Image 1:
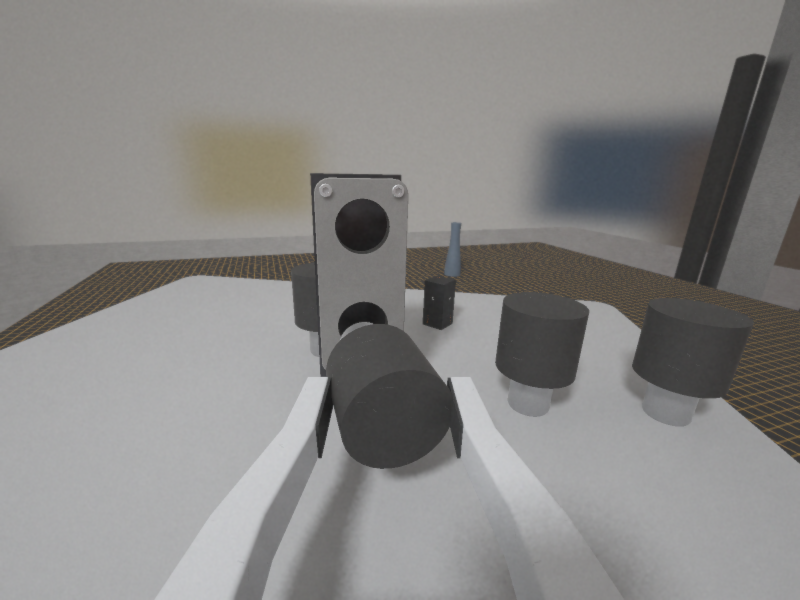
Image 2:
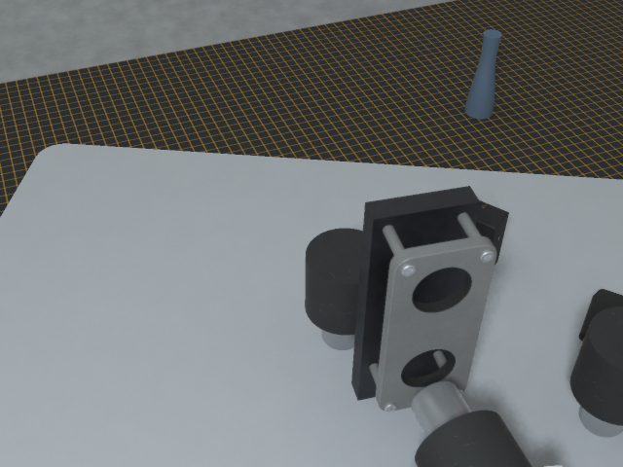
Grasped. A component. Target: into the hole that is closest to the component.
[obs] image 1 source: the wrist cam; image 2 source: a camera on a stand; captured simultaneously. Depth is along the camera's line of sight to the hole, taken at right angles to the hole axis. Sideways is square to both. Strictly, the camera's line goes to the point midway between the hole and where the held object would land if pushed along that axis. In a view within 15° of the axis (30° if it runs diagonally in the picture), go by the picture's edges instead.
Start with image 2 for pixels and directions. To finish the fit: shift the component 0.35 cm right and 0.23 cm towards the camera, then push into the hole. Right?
Not yet. Tilt the component's tail end 5 deg left and 4 deg towards the camera, pivoting on its tip. Then make that move, and guide it straight in.
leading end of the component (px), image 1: (361, 342)
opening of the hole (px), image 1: (363, 325)
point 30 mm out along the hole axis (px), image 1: (370, 350)
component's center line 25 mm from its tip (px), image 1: (373, 367)
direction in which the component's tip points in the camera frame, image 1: [-0.28, -0.36, 0.89]
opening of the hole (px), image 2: (428, 368)
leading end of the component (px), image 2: (433, 396)
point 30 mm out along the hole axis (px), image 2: (452, 421)
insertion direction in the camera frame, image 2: [-0.25, -0.65, 0.72]
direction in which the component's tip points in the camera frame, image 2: [-0.35, -0.65, 0.67]
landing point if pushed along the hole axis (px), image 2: (422, 374)
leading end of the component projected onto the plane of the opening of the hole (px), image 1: (358, 331)
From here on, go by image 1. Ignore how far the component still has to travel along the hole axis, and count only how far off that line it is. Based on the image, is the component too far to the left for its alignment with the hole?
Yes
